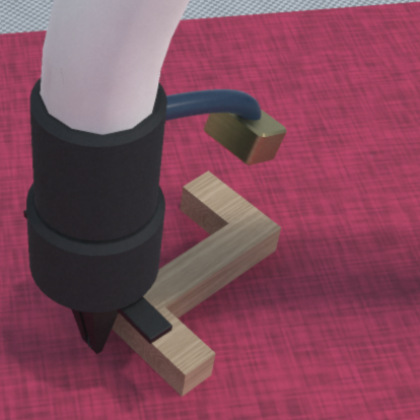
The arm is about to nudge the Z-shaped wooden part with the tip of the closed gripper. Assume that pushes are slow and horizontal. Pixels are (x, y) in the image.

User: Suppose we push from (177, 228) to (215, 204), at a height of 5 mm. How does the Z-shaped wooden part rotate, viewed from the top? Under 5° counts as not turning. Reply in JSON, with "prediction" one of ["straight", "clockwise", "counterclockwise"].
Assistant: {"prediction": "clockwise"}
